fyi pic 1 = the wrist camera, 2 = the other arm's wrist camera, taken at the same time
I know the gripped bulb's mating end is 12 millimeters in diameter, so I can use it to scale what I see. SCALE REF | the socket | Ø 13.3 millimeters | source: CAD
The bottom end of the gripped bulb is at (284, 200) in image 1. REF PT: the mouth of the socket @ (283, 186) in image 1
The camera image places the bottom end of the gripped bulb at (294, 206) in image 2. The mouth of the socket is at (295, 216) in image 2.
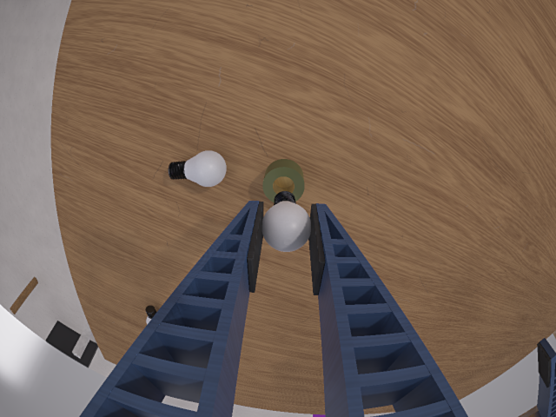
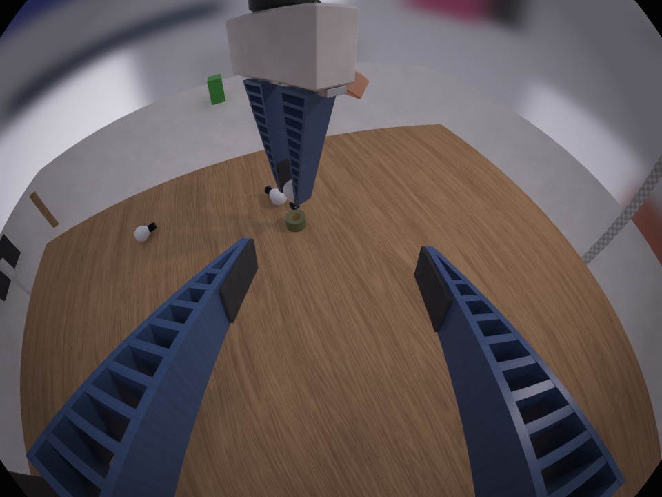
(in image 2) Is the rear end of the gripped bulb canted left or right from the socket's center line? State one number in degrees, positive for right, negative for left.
+2
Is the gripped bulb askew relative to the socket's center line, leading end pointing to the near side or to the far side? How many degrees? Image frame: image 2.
far side, 2°
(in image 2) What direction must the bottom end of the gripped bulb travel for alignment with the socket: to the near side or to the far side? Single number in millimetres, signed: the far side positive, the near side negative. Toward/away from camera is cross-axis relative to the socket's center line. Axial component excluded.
+0.8
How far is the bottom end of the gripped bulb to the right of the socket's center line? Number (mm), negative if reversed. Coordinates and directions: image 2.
+0.6
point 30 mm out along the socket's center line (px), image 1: (282, 212)
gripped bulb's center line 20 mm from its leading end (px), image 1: (286, 219)
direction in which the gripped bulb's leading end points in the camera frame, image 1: [-0.02, -0.50, 0.86]
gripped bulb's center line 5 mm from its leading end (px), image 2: (294, 203)
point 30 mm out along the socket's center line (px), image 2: (293, 198)
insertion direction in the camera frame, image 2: [-0.02, 0.60, 0.80]
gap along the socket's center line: 17.2 mm
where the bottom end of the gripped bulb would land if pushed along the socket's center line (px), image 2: (295, 216)
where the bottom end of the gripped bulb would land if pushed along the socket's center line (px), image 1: (285, 186)
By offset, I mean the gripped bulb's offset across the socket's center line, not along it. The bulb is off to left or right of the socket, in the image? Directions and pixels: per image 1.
Right
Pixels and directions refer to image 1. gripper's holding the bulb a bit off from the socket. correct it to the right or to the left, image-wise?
to the left
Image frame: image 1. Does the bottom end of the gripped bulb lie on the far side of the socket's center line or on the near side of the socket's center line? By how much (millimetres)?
near side, 0.1 mm
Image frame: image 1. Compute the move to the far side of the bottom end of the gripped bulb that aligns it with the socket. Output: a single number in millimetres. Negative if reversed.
+0.1
